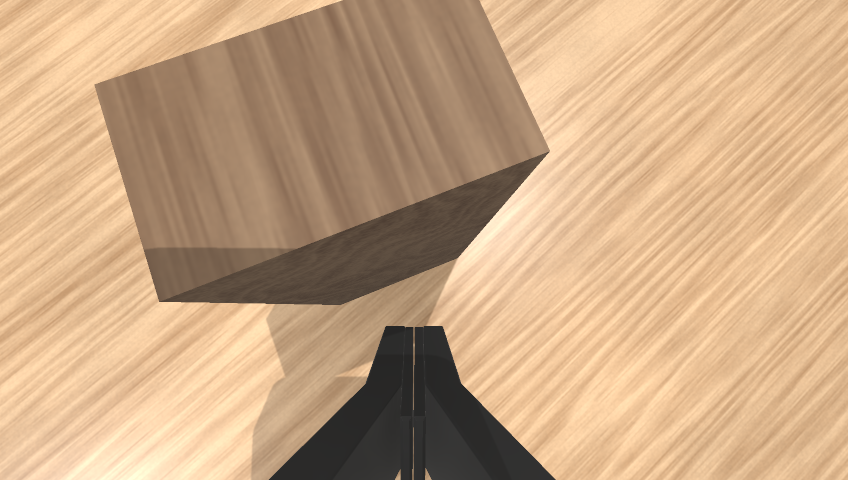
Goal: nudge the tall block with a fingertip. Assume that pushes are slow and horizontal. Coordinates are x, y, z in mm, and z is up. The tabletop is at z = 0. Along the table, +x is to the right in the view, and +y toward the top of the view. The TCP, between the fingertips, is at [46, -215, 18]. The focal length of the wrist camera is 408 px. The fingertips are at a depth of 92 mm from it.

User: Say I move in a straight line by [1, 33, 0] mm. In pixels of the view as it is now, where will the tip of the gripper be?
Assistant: [419, 218]

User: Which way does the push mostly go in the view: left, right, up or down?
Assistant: up

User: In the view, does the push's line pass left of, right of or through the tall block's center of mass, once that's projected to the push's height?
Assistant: Right of it

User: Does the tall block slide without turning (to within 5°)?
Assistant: No
